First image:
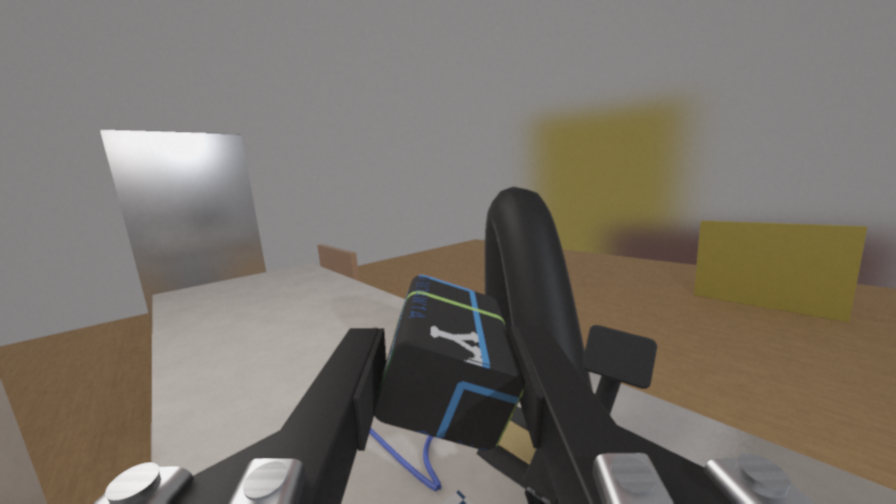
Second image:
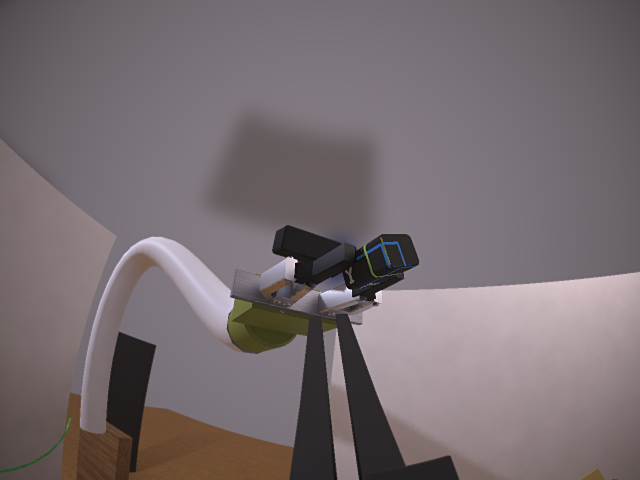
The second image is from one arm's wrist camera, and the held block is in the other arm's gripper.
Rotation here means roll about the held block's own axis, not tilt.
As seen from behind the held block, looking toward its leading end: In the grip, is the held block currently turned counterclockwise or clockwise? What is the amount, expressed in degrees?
clockwise, 20 degrees

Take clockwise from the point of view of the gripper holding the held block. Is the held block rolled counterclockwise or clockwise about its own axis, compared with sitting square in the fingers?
clockwise

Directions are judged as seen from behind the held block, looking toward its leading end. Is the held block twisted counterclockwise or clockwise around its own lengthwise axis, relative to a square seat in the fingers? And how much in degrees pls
clockwise, 20 degrees

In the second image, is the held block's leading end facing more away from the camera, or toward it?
toward

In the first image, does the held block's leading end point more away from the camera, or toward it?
away
